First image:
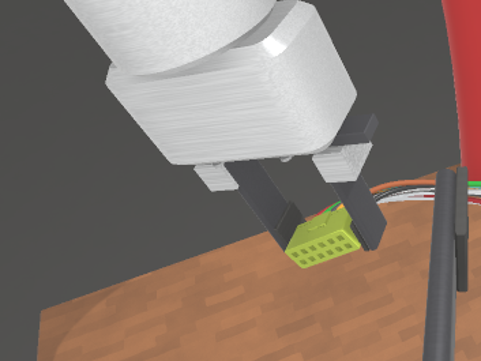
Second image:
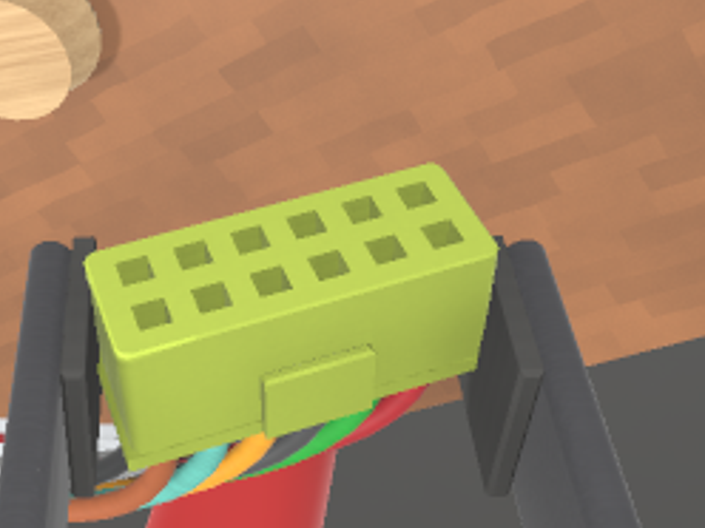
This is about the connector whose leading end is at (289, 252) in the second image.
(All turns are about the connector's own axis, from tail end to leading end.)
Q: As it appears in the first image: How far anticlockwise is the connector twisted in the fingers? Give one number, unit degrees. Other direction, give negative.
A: 17
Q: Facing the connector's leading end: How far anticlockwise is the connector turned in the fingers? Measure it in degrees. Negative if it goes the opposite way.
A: 17
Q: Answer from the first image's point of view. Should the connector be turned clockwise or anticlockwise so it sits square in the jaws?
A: clockwise
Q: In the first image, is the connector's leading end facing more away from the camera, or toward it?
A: toward
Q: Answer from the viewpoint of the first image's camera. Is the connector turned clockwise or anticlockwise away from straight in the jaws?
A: anticlockwise
